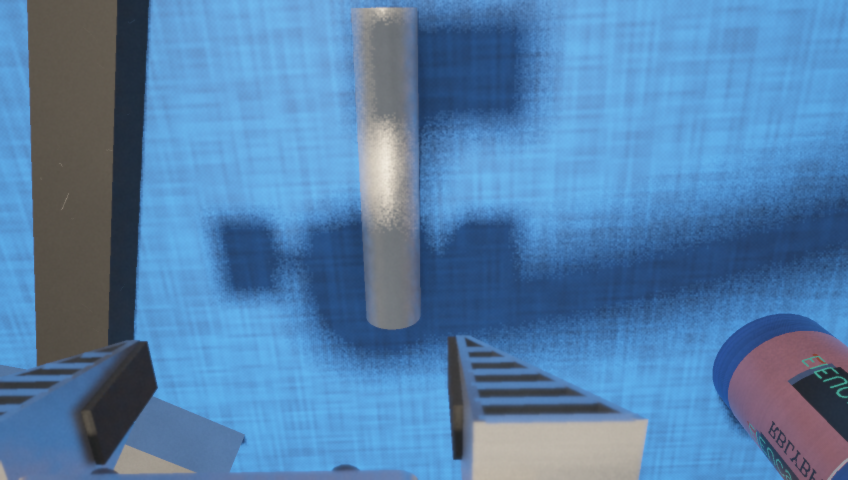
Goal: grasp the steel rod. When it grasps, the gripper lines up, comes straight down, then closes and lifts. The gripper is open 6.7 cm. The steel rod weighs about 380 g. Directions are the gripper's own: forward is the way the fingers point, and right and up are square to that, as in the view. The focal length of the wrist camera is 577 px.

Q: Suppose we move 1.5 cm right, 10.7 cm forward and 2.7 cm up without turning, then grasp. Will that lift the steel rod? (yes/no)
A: yes
